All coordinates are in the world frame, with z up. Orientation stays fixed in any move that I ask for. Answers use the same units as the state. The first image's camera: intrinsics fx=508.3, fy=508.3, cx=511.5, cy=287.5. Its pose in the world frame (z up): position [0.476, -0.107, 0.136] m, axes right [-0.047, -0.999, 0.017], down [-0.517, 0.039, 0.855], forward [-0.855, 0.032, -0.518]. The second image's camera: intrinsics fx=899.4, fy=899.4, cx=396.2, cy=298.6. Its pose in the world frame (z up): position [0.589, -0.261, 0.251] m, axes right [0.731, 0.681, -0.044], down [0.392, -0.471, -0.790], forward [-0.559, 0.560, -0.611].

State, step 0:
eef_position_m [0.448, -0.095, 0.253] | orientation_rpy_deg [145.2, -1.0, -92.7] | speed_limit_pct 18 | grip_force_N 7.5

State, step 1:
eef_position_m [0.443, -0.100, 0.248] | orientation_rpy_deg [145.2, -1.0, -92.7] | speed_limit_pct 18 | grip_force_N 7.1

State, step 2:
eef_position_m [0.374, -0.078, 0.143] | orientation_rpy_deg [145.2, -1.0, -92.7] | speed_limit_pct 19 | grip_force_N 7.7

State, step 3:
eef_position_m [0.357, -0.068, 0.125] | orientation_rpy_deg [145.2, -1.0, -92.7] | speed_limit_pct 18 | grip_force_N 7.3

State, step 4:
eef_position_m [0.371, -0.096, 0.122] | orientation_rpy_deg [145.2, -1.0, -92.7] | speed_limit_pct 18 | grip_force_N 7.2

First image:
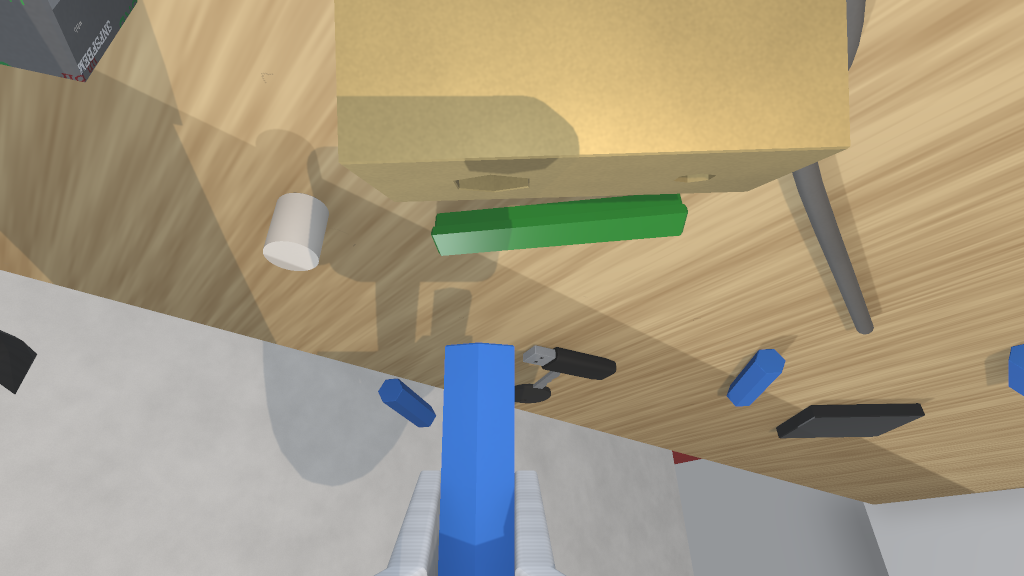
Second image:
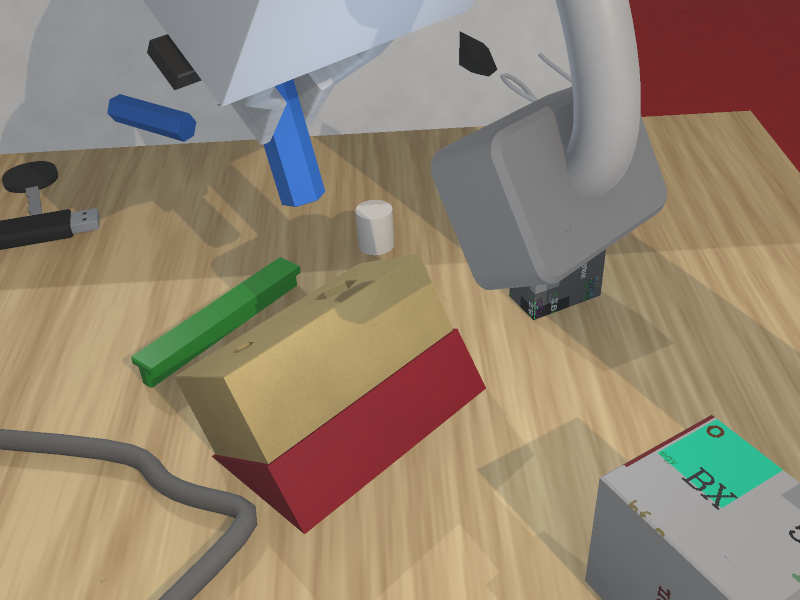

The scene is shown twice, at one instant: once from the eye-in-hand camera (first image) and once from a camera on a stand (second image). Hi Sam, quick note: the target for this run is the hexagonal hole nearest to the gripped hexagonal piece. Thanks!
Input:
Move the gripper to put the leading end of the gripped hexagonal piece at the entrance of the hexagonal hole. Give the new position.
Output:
[0.387, -0.099, 0.093]
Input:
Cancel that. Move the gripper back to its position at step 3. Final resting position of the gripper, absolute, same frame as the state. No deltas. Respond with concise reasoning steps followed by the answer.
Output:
Now at [0.371, -0.096, 0.122]
Move by [-0.014, 0.028, 0.003]
x: 0.371 - 0.014 = 0.357
y: -0.096 + 0.028 = -0.068
z: 0.122 + 0.003 = 0.125
So: [0.357, -0.068, 0.125]
